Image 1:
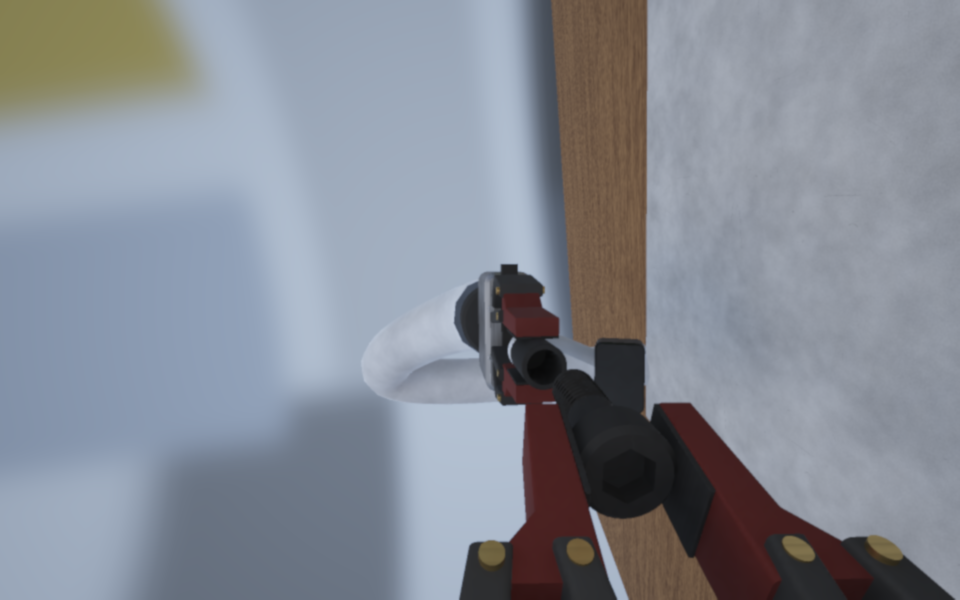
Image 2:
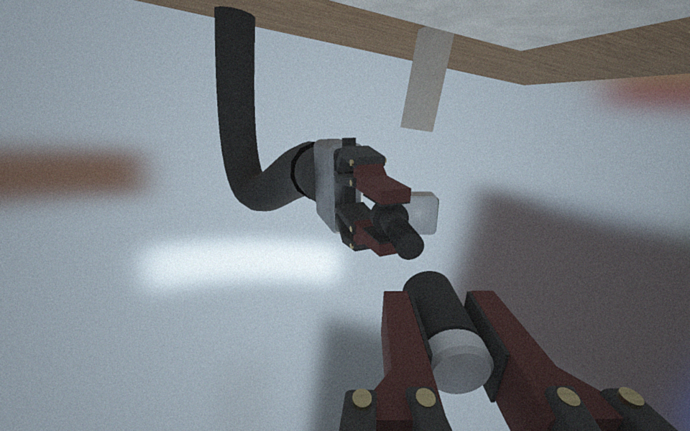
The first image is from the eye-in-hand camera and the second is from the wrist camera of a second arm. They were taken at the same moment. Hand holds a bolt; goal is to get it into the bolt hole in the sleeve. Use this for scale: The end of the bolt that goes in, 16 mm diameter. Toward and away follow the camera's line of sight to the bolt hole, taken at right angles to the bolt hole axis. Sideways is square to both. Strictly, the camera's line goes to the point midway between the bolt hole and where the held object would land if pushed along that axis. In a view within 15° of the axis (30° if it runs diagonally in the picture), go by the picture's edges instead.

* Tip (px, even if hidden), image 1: (572, 388)
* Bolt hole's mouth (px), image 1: (544, 367)
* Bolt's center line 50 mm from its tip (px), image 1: (620, 463)
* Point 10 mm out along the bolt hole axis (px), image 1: (550, 372)
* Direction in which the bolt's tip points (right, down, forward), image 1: [-0.01, -0.16, 0.99]
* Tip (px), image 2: (410, 247)
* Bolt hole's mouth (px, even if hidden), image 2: (426, 290)
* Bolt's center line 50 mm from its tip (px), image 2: (388, 216)
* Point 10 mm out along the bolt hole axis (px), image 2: (420, 277)
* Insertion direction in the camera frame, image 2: [0.01, 0.40, -0.92]
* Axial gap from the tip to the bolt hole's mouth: 33.2 mm
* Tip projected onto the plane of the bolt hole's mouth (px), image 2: (427, 286)
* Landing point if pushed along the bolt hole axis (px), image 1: (549, 366)
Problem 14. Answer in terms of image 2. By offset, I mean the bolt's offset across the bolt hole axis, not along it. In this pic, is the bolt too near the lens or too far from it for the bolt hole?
Too near
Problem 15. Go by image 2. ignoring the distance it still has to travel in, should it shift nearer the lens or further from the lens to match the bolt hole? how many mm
further from the lens, 2.1 mm
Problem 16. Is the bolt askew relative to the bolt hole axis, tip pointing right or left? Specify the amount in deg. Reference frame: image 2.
Right, 6 degrees
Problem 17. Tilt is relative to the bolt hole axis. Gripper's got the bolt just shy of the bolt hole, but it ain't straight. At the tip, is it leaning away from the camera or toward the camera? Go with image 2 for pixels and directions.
Toward
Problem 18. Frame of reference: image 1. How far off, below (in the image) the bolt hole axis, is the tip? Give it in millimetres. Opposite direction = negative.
-0.2
